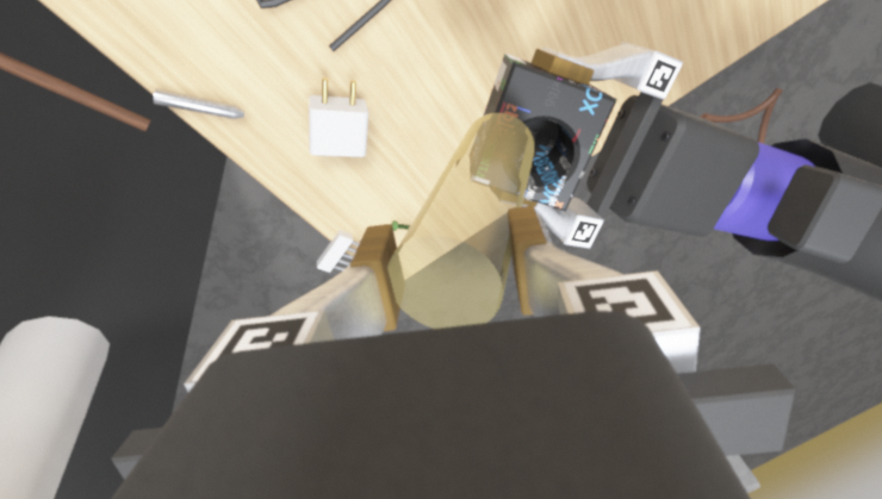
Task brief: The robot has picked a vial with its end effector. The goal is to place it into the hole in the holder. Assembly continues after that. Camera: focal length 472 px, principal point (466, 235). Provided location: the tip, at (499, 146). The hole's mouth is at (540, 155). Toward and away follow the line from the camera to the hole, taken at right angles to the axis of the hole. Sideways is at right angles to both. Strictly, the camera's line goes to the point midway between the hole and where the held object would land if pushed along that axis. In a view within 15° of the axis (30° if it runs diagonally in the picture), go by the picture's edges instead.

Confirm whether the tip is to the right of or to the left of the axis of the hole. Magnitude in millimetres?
left, 14.4 mm
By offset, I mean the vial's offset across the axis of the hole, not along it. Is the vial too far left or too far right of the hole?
left
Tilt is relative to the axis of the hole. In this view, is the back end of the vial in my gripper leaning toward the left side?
Yes
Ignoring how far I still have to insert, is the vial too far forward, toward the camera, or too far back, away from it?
It's too far forward.
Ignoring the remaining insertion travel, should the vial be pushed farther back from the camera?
Yes.
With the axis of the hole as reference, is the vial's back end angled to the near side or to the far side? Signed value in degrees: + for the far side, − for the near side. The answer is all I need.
0.9
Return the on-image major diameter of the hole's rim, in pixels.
71 px
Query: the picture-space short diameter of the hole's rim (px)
66 px
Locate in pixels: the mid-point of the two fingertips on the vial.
(454, 248)
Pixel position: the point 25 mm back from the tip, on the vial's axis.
(489, 171)
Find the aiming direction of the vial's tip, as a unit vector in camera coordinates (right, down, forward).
[0.20, -0.51, 0.83]
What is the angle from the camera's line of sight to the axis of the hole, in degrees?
18.0°
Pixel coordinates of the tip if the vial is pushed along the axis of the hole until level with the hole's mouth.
(497, 140)
